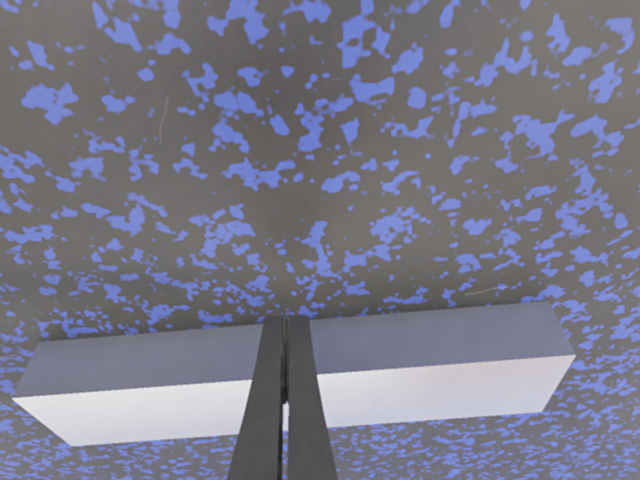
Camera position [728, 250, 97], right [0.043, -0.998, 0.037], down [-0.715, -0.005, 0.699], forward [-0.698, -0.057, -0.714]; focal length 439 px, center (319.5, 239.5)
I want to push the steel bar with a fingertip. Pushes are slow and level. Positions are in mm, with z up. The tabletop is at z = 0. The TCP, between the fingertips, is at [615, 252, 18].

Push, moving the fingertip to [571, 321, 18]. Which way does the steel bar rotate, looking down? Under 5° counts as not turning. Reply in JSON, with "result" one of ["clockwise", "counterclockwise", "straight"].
{"result": "counterclockwise"}

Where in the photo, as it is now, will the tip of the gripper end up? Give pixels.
[102, 393]

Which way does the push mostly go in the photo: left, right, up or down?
left

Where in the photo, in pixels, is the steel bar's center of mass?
[295, 377]

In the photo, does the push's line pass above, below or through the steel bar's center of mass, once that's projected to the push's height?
Above it

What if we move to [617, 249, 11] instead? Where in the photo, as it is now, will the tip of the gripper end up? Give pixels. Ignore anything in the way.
[296, 301]

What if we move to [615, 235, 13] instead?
[340, 309]

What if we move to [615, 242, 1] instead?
[318, 280]
